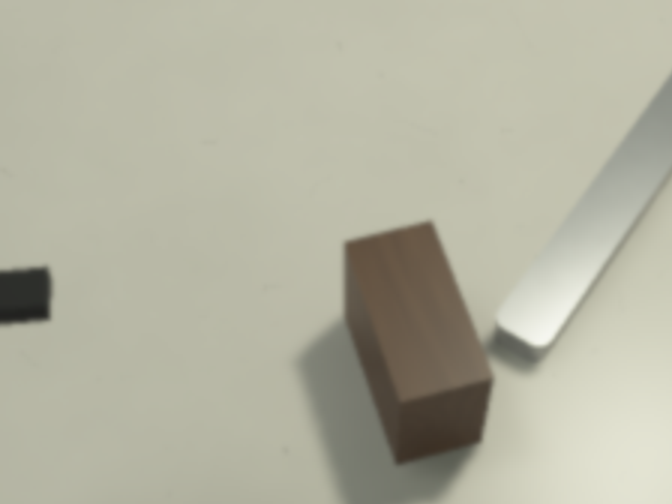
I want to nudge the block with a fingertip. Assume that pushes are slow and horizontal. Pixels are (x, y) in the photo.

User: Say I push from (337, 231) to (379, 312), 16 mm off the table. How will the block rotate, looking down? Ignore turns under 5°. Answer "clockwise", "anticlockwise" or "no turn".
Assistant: no turn
